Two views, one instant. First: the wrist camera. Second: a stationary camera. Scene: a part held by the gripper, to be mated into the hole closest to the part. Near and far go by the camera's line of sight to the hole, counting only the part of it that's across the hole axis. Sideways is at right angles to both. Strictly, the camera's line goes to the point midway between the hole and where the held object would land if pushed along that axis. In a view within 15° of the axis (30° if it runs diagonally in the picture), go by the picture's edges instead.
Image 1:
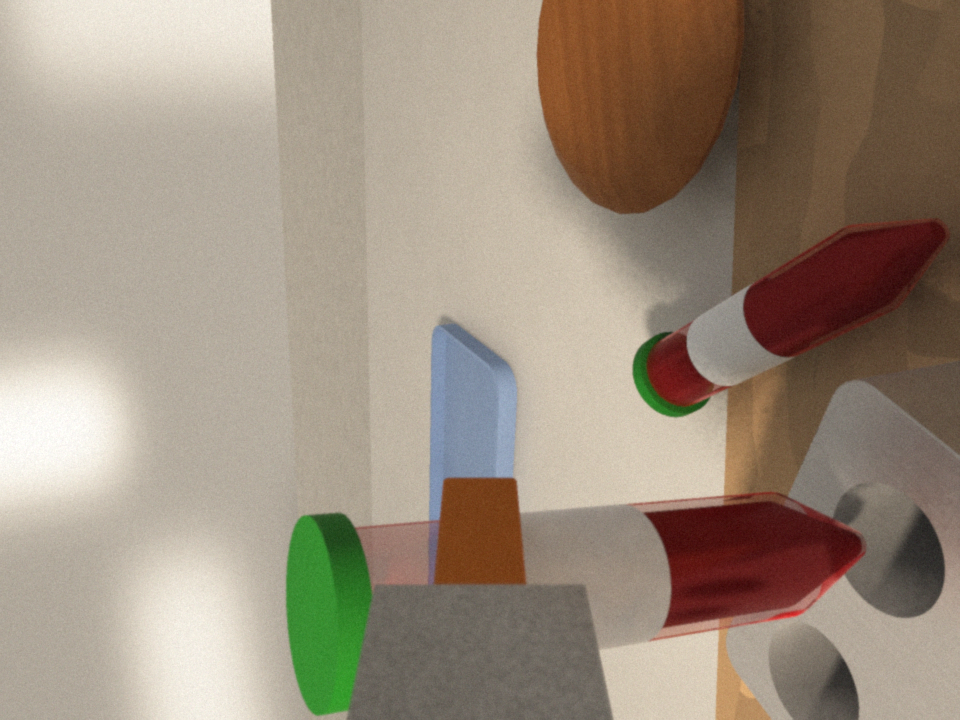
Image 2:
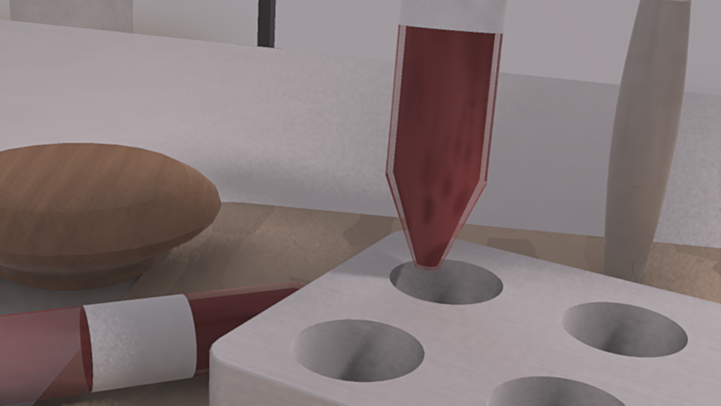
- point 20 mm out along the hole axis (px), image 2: (453, 204)
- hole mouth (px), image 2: (446, 280)
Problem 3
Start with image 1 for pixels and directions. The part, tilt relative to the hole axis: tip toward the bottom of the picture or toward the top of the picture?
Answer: down
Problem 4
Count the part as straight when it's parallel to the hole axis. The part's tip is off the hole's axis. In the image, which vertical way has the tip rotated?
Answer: Down
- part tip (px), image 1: (854, 543)
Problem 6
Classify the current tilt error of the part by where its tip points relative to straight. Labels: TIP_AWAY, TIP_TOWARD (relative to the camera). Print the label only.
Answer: TIP_AWAY
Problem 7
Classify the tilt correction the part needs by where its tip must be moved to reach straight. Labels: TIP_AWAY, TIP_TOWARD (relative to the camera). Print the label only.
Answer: TIP_TOWARD
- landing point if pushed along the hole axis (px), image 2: (426, 278)
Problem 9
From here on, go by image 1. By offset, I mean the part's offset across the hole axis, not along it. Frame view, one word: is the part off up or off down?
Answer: up
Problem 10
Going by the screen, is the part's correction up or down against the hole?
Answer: The correction is down on the screen.
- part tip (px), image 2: (427, 267)
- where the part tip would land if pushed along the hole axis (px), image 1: (865, 540)
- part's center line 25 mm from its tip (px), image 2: (436, 168)
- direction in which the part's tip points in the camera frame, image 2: [-0.08, 0.98, 0.20]
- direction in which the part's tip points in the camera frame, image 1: [0.90, 0.00, 0.44]
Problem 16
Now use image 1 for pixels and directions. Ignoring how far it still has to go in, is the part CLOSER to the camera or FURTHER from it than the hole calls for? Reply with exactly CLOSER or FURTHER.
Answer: FURTHER
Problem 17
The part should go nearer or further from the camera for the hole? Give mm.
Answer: Nearer, 4.2 mm.
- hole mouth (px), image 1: (884, 549)
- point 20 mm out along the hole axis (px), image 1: (812, 570)
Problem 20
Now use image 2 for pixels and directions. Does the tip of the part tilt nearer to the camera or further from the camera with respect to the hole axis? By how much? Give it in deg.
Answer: nearer, 7.6°
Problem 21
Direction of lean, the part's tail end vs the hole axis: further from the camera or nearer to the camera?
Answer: further
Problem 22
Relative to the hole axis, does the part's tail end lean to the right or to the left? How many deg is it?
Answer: right, 0.6°
